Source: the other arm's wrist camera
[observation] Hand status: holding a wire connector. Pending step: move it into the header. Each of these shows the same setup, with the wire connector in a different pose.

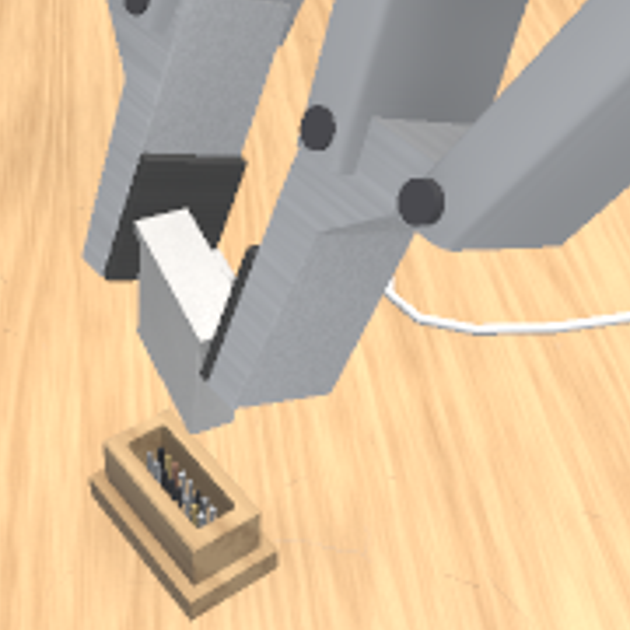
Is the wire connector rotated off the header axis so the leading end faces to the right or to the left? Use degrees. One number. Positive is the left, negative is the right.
+4

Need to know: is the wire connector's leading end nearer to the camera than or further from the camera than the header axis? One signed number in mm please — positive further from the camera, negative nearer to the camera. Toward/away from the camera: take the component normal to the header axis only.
-1.5

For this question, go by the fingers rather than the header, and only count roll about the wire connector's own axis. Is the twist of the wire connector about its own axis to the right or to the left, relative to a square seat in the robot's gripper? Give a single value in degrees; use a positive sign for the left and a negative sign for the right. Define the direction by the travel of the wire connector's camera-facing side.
+11
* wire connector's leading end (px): (184, 375)

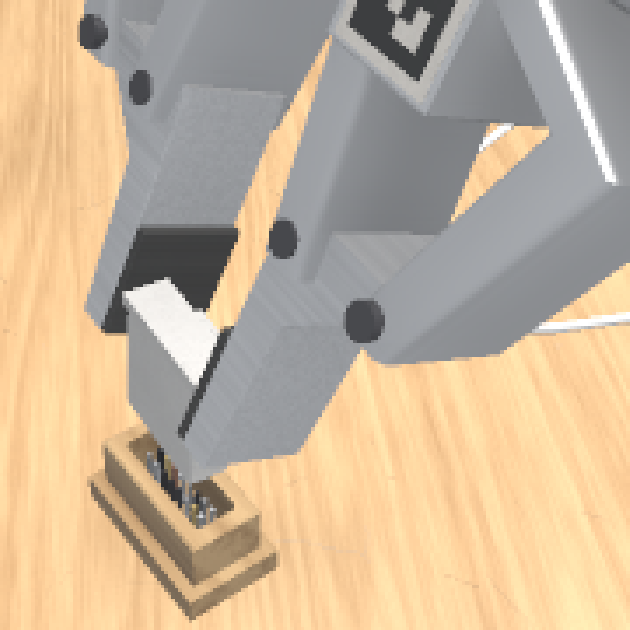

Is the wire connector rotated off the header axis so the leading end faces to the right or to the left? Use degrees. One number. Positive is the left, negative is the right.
+3

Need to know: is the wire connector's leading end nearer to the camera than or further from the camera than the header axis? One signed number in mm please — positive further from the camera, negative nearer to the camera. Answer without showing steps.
+1.8

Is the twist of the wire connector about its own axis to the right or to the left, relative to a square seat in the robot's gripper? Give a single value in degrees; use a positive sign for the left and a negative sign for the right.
0
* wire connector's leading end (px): (176, 434)

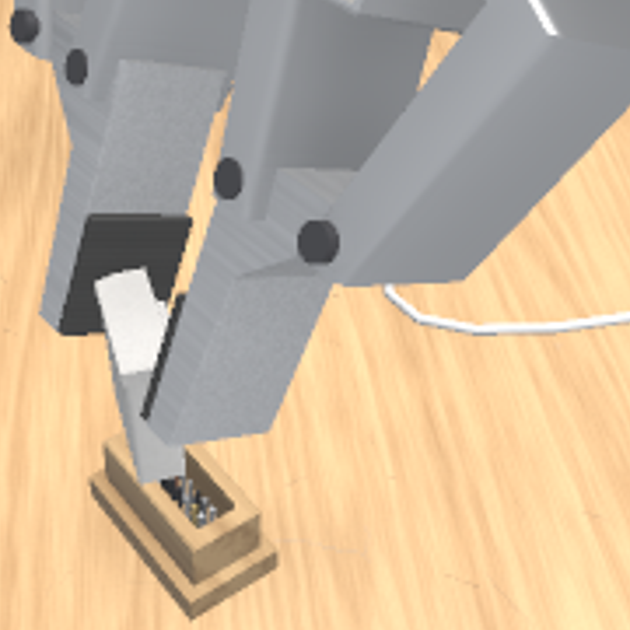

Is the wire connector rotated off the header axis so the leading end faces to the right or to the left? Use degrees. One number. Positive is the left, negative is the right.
-3

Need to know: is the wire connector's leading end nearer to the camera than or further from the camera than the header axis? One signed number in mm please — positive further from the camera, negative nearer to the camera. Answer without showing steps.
-2.4

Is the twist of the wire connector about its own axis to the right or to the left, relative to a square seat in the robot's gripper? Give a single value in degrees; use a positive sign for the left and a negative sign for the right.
+21
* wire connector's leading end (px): (149, 433)

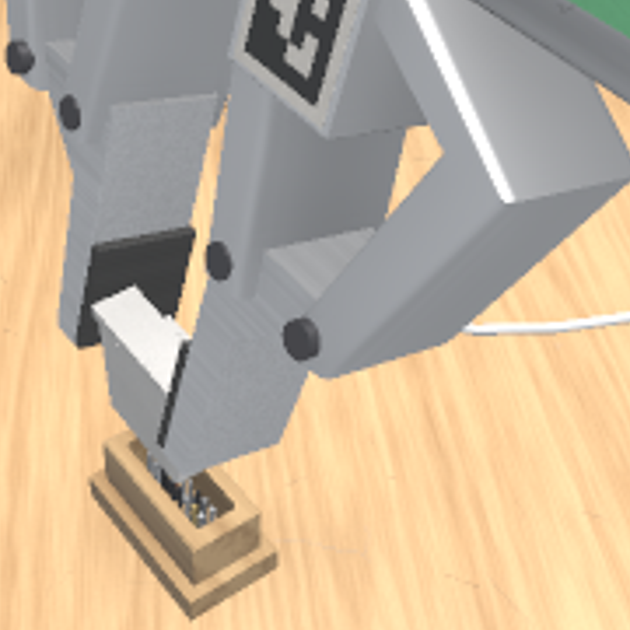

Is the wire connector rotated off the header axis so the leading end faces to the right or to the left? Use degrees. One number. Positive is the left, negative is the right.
-2

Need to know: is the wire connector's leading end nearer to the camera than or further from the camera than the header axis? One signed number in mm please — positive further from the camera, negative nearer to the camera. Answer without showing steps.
+4.9

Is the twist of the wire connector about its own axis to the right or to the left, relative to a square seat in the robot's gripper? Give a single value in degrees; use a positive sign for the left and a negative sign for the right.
0
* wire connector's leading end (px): (160, 433)

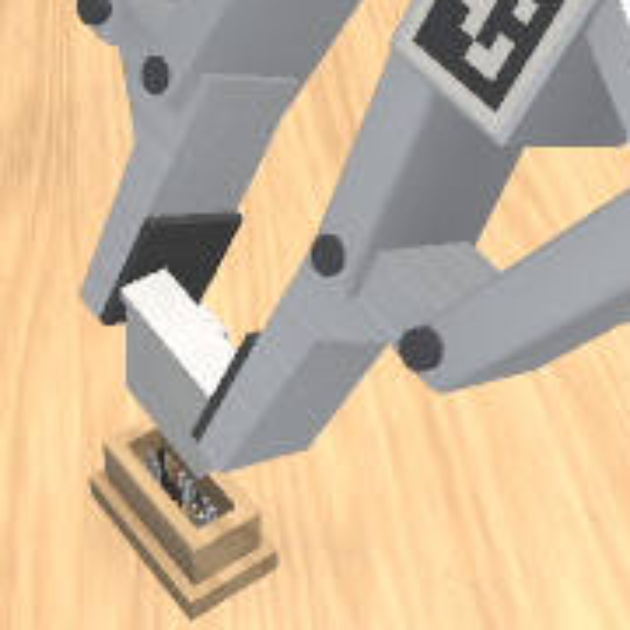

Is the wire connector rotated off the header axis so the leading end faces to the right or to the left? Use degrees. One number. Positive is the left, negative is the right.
+4

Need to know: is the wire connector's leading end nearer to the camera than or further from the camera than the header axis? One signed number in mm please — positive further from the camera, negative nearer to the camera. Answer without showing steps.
+0.1

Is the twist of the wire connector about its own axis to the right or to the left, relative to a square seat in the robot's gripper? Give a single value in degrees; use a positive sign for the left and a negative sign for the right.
0
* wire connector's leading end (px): (179, 421)

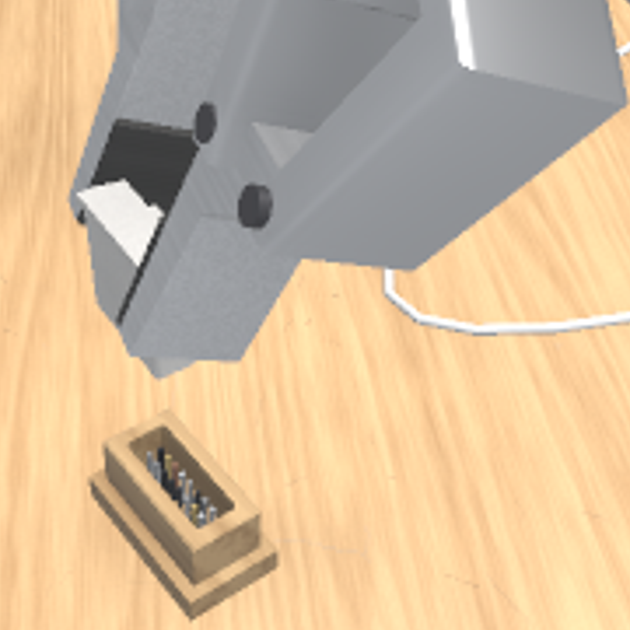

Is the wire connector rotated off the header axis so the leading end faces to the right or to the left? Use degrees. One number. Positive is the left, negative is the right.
-1

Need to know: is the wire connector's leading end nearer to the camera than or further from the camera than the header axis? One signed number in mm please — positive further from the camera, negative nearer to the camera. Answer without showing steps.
+14.1

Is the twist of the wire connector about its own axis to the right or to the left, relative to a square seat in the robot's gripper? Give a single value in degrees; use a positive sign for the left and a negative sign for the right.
-13
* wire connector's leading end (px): (144, 332)

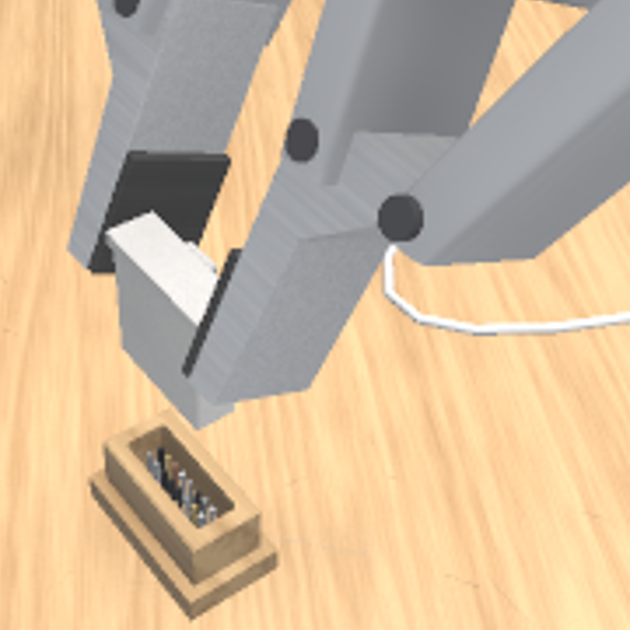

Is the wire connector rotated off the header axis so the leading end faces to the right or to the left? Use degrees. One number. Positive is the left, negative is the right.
0

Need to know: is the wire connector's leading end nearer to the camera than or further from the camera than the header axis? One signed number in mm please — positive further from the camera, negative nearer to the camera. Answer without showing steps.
0.0

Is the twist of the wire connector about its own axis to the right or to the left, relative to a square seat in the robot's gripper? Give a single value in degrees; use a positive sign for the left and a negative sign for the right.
0
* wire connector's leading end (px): (177, 378)

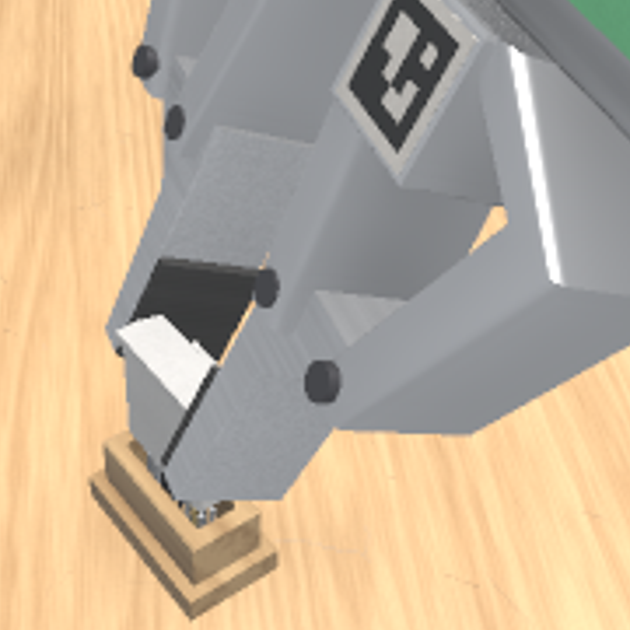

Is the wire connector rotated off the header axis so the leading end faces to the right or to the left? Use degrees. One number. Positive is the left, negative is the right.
0

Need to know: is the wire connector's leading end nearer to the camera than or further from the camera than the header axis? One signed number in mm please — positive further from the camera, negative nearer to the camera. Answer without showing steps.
0.0

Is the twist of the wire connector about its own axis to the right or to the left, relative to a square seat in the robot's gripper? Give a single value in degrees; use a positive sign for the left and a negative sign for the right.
-15
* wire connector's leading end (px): (180, 461)
